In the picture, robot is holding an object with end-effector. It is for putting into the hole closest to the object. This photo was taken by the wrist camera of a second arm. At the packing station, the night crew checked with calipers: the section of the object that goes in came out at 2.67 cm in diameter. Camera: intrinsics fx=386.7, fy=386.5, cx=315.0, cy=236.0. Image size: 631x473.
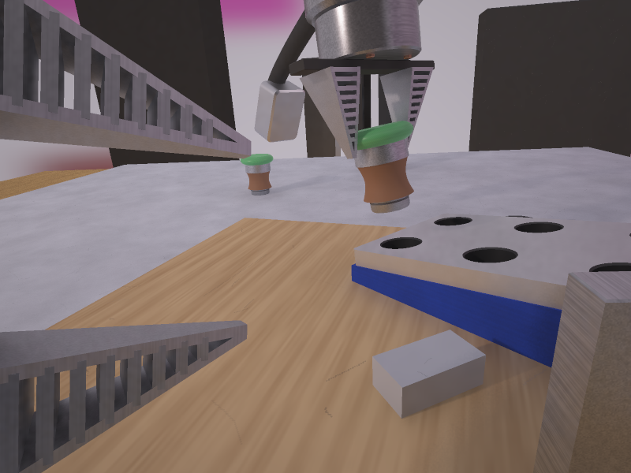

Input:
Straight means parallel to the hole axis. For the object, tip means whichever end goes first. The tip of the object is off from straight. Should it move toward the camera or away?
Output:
toward
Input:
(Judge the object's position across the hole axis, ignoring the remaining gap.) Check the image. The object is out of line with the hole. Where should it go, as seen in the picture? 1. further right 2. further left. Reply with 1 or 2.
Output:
1
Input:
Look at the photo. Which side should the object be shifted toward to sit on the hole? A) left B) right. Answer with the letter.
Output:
B
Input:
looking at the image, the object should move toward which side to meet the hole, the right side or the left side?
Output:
the right side
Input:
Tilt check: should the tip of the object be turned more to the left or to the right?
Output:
left
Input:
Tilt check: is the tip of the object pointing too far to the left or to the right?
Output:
right
